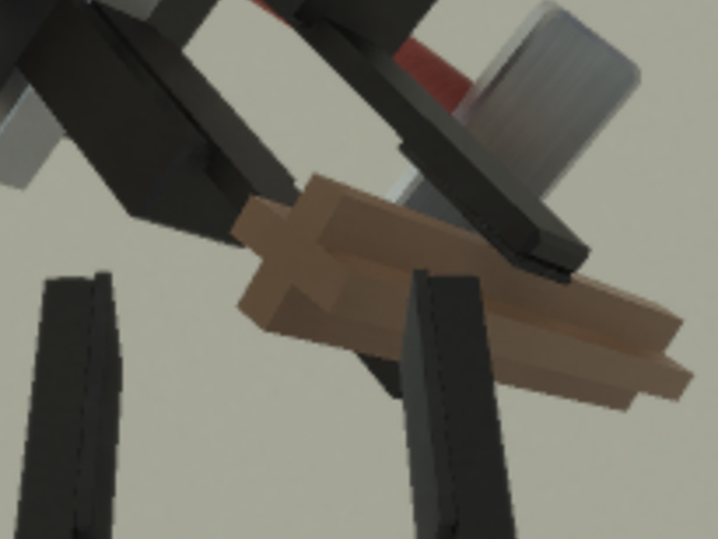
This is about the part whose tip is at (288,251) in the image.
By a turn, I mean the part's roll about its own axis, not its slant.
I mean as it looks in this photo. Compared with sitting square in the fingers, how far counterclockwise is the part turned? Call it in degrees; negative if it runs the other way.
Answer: 10

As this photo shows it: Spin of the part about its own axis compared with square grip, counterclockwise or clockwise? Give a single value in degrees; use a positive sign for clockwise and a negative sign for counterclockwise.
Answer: -10

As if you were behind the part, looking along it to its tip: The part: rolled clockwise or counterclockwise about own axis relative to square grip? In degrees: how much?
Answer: 10 degrees clockwise

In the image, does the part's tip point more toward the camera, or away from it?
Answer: toward
